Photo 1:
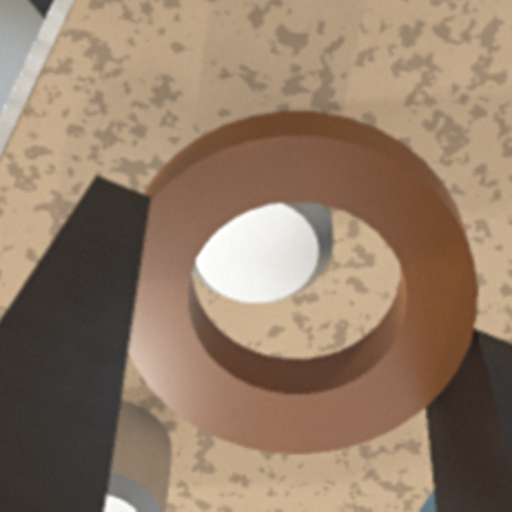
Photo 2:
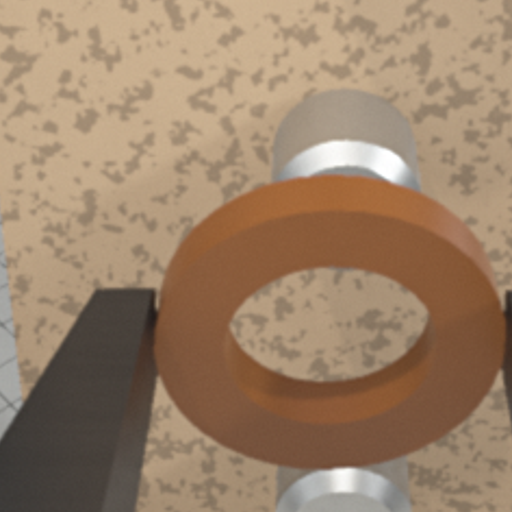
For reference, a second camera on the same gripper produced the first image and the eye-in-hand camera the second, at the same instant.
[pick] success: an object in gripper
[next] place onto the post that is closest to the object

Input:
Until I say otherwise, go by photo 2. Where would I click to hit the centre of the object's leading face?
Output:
(328, 307)
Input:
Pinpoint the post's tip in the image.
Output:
(346, 217)
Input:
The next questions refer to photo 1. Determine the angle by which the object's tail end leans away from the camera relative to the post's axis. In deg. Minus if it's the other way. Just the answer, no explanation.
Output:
-5
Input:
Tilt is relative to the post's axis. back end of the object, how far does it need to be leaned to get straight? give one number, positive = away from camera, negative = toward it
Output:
+5°
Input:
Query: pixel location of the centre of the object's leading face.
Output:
(296, 268)
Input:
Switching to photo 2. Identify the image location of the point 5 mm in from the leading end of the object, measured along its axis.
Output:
(330, 341)
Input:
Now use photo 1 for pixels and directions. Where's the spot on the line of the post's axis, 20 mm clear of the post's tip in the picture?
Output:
(253, 376)
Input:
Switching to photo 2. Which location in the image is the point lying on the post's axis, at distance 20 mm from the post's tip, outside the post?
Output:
(350, 336)
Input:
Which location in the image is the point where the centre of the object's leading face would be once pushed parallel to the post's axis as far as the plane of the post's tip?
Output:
(328, 259)
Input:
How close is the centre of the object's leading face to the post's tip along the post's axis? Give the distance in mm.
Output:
8.5 mm
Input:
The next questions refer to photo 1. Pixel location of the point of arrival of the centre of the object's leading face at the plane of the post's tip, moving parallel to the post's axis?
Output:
(295, 220)
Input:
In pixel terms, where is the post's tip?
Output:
(256, 251)
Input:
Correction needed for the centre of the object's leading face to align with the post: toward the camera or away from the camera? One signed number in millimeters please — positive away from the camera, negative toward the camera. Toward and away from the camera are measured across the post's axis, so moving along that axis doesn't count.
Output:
+4.6
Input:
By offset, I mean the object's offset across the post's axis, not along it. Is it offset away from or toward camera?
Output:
Toward
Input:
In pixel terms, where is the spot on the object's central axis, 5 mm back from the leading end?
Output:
(297, 295)
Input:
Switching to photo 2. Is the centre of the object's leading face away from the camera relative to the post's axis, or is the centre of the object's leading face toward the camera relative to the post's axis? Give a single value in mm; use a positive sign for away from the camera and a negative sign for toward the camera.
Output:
+6.1
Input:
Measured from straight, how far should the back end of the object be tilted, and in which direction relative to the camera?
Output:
5°, toward the camera
